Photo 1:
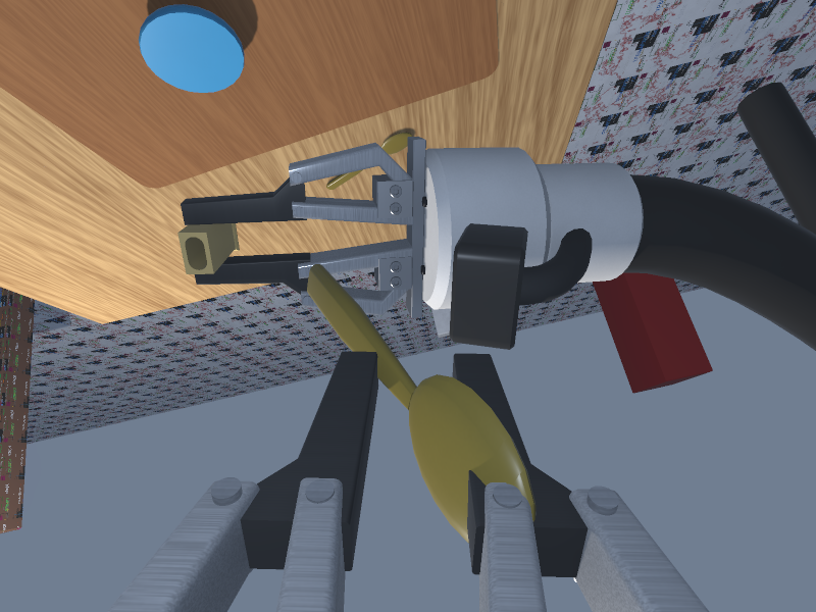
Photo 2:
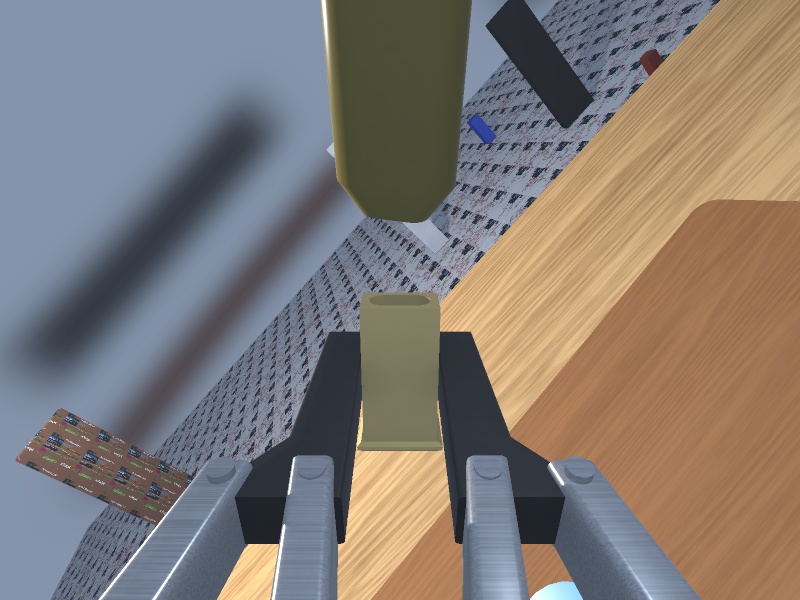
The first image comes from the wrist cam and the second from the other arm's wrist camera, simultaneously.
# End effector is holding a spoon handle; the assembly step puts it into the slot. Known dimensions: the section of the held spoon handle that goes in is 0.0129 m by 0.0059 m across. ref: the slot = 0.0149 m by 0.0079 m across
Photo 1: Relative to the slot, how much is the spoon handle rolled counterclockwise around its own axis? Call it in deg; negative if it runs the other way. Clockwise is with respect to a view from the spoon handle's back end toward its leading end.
-13
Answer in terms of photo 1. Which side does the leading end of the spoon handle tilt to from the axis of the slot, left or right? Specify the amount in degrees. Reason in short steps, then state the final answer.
Leading end at [313, 276]
50 mm back along its center line: [358, 332]
If it were straight, that would be at [293, 340]
The difference has a component of 64.1 px right
At about 3.49 px/mm, that's 64.1 / 3.49 = 18.4 mm
Its back end leans asin(18.4 / 50) = 22° that way, so its leading end points left
Final answer: Left, 22 deg
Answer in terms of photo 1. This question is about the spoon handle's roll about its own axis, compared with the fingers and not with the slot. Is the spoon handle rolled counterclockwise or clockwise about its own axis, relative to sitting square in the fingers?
Clockwise
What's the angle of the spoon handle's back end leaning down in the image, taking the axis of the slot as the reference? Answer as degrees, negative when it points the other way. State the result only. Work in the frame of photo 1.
0
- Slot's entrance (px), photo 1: [196, 253]
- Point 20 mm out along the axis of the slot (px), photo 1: [178, 270]
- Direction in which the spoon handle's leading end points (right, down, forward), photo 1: [-0.43, -0.38, 0.82]
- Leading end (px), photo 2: [395, 212]
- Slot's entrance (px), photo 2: [399, 300]
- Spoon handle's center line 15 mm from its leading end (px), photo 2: [395, 67]
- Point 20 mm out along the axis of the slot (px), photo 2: [399, 217]
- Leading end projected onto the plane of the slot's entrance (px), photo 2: [396, 429]
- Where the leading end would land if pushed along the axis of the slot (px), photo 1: [320, 252]
